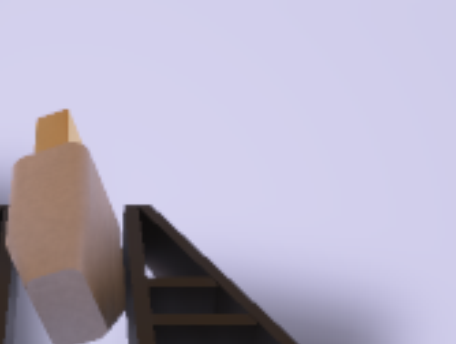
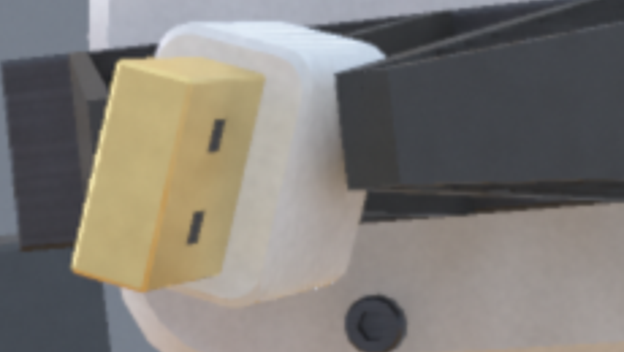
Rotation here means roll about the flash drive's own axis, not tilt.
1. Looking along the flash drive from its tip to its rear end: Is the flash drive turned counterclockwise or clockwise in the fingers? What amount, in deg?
Clockwise, 20°
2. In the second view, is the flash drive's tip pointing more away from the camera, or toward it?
Toward
